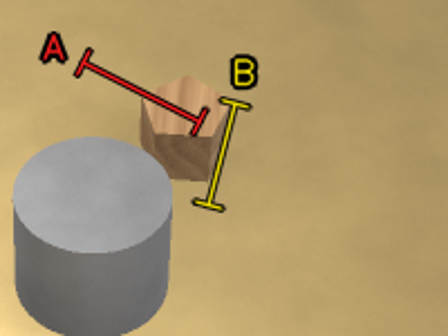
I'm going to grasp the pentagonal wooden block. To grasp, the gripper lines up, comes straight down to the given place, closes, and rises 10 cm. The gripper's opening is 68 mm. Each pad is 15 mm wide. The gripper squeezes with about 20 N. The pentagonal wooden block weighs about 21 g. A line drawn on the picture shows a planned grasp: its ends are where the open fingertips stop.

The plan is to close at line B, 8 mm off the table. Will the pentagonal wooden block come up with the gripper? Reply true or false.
true
